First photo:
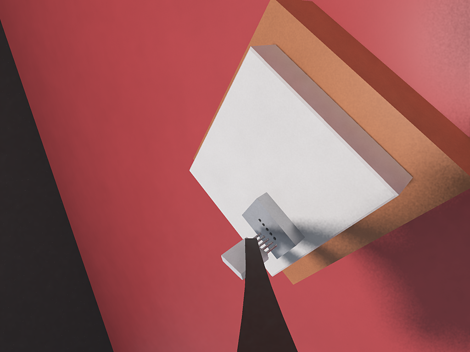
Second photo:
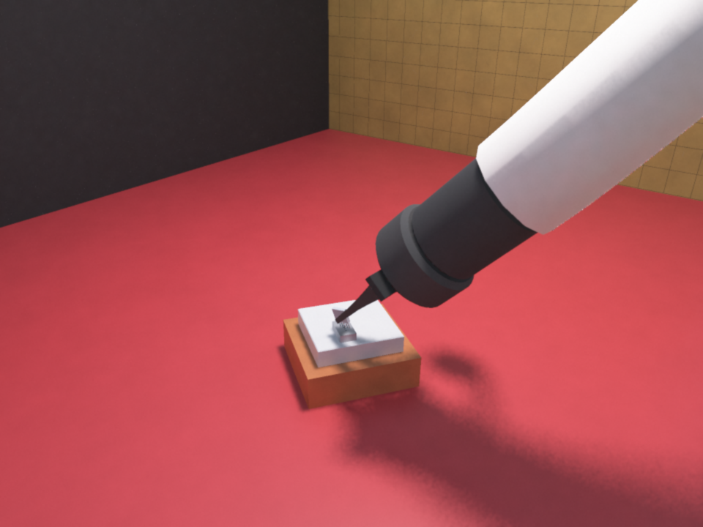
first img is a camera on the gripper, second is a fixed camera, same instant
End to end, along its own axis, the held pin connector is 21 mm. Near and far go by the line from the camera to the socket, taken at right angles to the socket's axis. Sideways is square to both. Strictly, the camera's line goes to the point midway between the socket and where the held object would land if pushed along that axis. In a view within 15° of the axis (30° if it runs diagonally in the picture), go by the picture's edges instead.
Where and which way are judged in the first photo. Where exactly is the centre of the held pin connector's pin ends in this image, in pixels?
x=268, y=239
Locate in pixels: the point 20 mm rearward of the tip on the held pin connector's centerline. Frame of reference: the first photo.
x=232, y=266
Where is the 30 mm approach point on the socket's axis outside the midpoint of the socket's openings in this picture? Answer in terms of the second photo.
x=344, y=298
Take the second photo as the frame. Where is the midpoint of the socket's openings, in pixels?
x=344, y=327
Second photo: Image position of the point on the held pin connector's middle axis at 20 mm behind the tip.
x=338, y=309
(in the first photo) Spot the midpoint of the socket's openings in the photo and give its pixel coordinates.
x=267, y=229
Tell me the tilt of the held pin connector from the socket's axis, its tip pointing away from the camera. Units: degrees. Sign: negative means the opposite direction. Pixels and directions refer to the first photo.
-16.6
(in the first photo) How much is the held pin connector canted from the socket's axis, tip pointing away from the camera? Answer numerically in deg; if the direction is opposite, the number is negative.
-16.6
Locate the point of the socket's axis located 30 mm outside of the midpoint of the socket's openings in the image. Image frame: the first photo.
x=218, y=266
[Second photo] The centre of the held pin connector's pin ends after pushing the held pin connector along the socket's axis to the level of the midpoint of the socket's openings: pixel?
x=345, y=329
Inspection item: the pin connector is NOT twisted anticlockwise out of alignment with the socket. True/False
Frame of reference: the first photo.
False
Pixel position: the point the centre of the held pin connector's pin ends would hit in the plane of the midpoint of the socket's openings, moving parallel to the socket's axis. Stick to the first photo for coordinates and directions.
x=272, y=236
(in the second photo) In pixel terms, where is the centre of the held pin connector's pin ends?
x=345, y=326
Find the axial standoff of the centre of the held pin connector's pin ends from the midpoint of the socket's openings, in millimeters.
2.6 mm
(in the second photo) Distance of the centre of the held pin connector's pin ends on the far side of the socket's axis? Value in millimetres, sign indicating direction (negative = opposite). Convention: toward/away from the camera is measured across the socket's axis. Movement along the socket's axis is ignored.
-3.5
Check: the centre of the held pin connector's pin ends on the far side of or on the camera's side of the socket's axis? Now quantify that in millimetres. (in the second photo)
camera's side, 3.5 mm
